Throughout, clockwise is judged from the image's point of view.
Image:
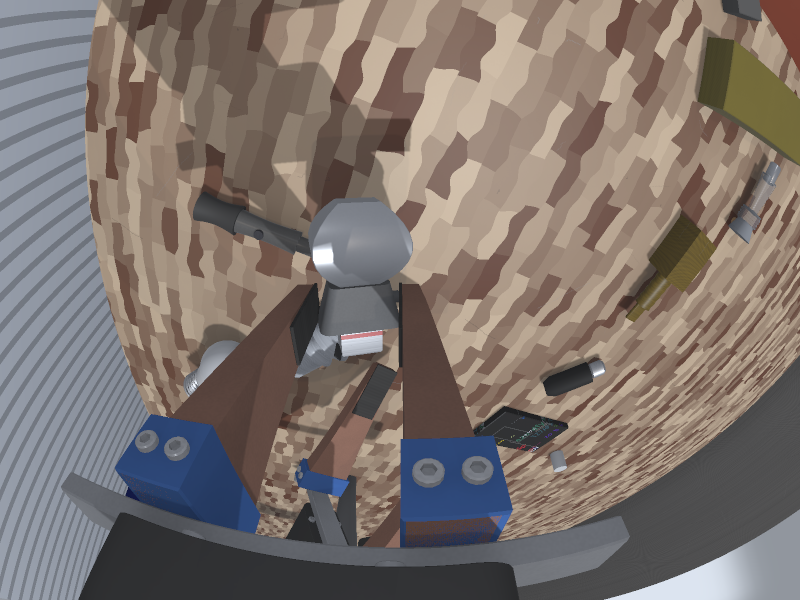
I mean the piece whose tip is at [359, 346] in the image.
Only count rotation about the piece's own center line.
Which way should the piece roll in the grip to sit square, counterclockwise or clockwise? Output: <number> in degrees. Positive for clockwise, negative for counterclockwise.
17
